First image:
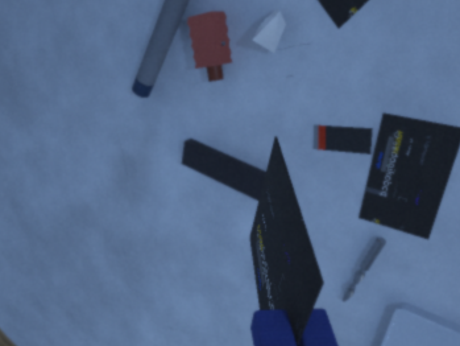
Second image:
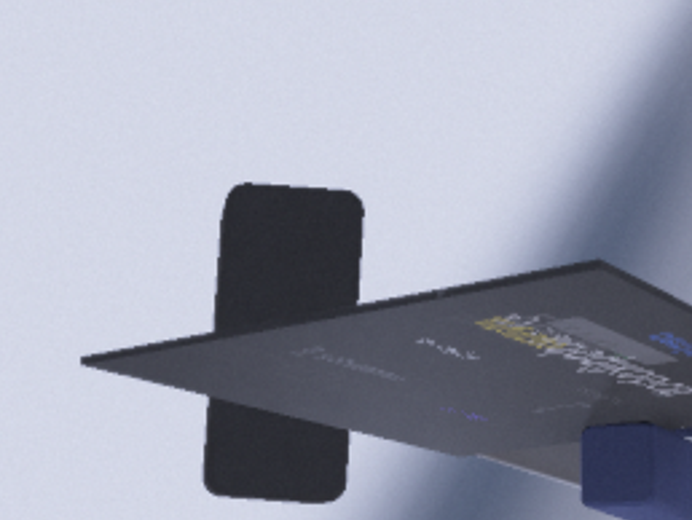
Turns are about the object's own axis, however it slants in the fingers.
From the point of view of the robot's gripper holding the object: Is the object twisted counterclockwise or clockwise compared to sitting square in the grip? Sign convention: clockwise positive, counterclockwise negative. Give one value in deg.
+4

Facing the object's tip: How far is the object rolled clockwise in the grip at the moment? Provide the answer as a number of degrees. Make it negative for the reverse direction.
-4

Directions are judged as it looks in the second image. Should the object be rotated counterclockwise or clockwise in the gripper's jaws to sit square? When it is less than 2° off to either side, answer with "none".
Clockwise

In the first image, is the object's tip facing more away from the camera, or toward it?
Away

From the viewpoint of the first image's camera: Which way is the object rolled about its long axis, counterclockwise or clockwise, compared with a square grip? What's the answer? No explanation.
Clockwise
